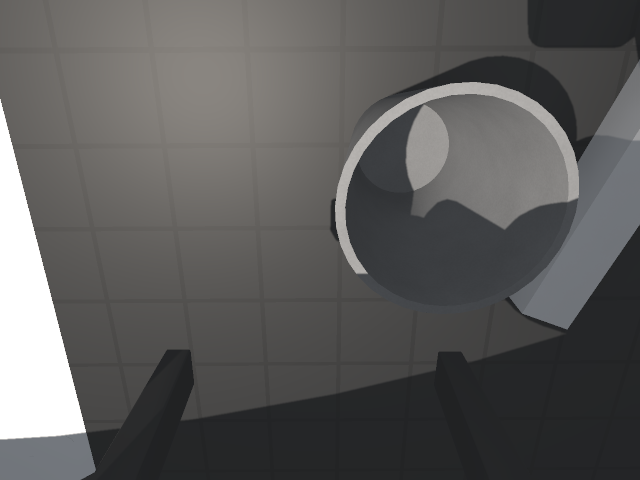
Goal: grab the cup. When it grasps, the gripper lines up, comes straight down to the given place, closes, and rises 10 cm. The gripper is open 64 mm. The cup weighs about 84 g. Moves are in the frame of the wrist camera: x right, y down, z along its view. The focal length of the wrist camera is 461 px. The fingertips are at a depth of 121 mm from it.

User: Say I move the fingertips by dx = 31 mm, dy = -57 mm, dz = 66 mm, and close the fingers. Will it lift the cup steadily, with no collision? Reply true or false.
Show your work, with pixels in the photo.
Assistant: Open fingertips: [314, 181] and [472, 183]
Their height above the table: 80 mm
Way in: clear.
The fingers overlap it by 31 mm from their tips.
Width at the pads: 7 mm
Once gripped, the pads press on it about 5° from head-on.
Weight: about 84 g
Center of mass: [421, 169], 38 mm horizontally from the middle of where it's gripped
The pads can hold that.
Answer: true

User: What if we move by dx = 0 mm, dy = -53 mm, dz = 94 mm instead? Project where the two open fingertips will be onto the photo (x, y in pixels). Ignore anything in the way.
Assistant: [248, 198] and [385, 200]
